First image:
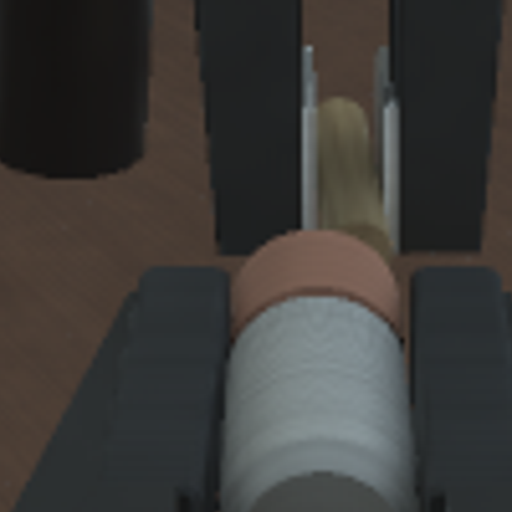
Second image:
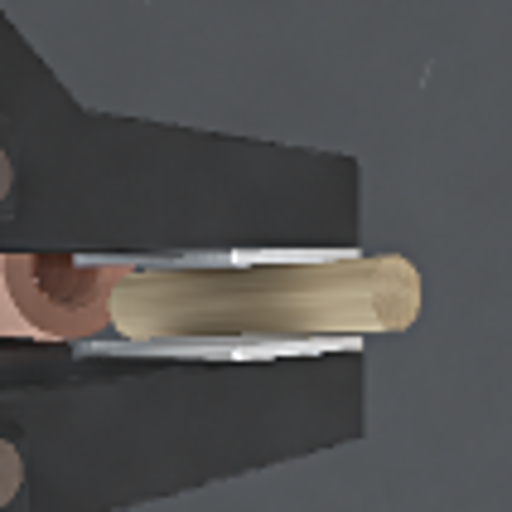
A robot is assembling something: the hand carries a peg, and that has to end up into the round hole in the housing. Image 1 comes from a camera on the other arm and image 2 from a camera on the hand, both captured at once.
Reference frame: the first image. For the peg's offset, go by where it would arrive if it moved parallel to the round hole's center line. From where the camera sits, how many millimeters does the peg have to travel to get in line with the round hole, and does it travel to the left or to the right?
4 mm, to the left

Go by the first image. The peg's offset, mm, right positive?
4 mm

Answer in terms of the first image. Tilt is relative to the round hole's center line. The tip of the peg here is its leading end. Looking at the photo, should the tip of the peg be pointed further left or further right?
It should be pointed further left.

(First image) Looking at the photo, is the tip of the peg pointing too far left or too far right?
It's pointing too far right.

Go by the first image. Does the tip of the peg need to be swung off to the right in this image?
No.
